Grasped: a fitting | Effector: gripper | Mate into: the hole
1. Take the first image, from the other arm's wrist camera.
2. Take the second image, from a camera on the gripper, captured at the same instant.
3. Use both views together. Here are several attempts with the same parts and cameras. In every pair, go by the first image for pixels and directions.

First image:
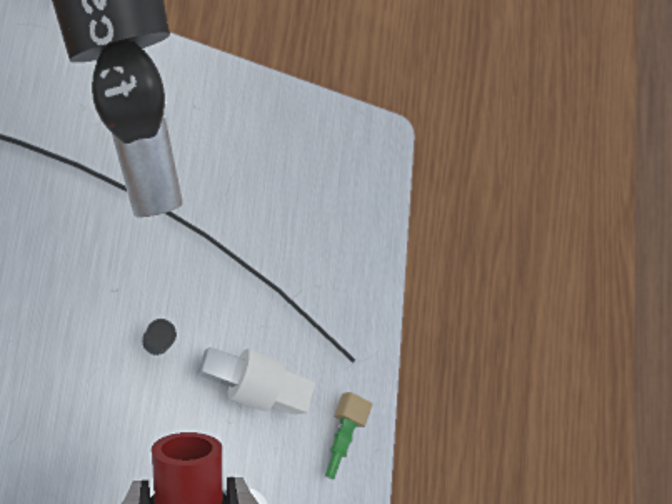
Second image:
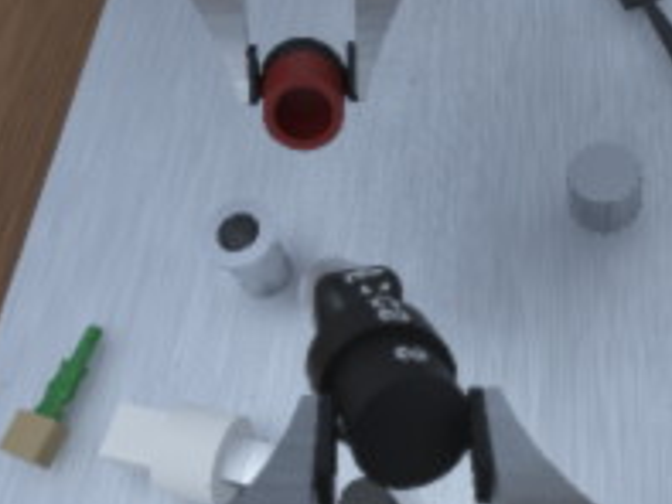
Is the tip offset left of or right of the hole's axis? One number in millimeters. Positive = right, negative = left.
-4.9

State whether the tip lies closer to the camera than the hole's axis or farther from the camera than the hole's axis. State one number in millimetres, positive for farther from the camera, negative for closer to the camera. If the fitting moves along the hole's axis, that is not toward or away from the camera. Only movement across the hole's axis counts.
9.2

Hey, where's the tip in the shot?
(158, 210)

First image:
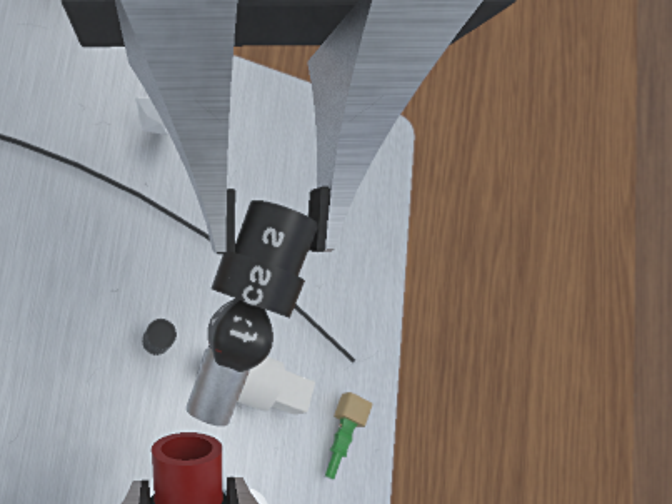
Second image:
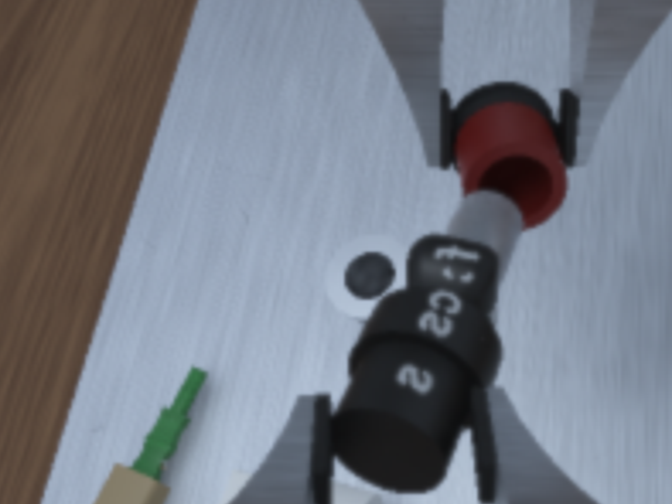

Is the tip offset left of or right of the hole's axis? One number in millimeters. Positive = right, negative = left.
5.6

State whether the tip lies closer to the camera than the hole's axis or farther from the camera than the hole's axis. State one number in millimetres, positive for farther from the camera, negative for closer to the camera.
1.1

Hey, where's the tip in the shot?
(206, 416)

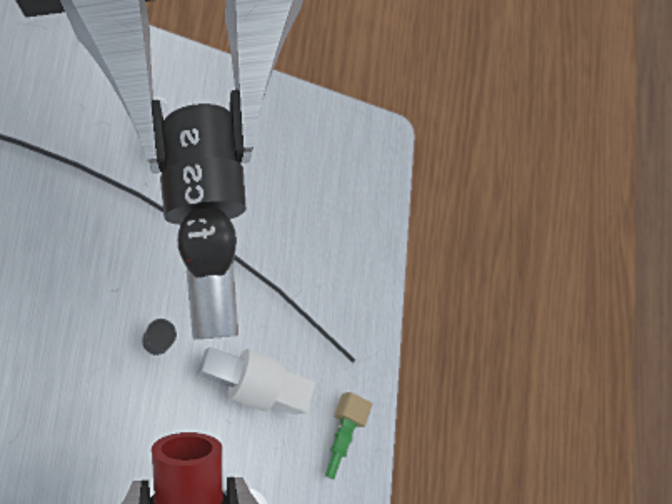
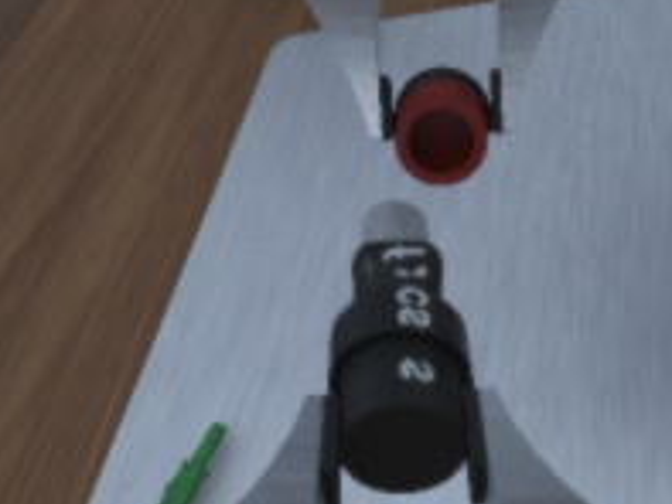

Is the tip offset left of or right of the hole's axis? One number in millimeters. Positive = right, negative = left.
8.3

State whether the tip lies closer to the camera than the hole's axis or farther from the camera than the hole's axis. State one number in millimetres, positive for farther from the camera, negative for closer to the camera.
8.1

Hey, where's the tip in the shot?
(215, 337)

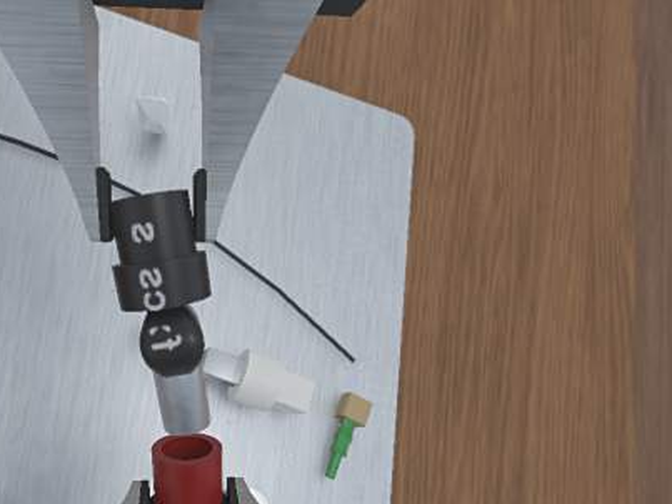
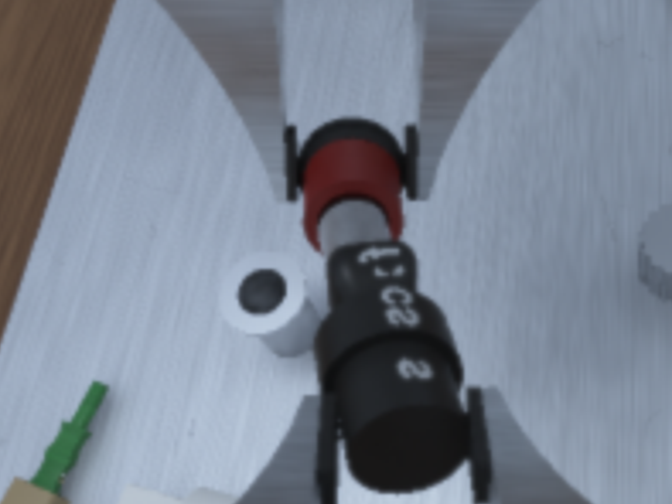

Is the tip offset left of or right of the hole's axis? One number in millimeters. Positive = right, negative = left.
0.3

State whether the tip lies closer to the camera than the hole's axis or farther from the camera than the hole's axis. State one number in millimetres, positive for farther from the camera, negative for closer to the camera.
-5.1

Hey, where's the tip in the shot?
(187, 425)
